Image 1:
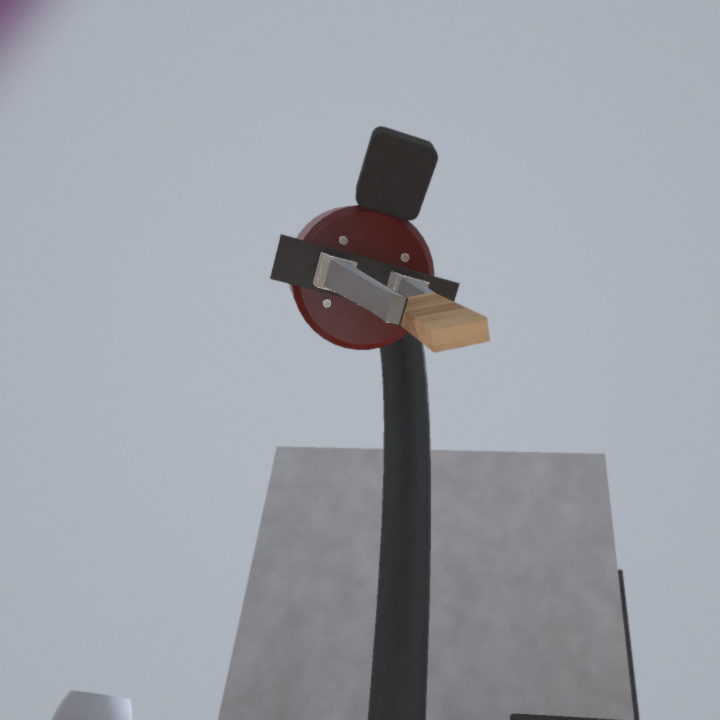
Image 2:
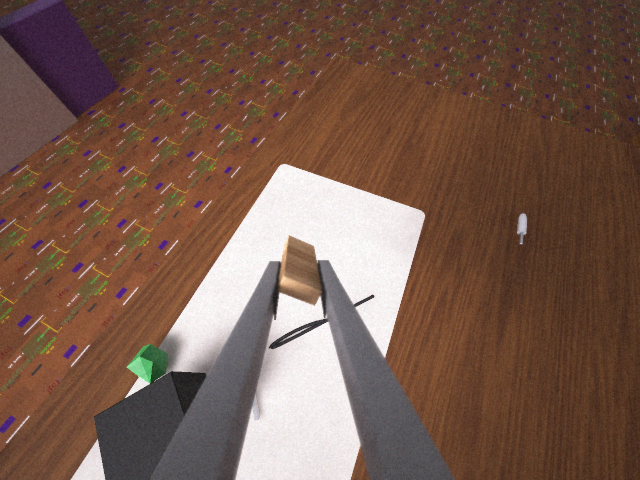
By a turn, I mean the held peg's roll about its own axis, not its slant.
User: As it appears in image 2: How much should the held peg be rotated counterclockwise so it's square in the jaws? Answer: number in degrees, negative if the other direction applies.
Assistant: +25

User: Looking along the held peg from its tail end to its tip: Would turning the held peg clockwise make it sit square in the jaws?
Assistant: No

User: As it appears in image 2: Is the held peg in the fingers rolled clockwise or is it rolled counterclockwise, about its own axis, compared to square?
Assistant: Clockwise

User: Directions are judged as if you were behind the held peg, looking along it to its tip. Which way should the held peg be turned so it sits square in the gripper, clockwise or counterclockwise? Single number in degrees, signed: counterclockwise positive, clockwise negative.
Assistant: +25
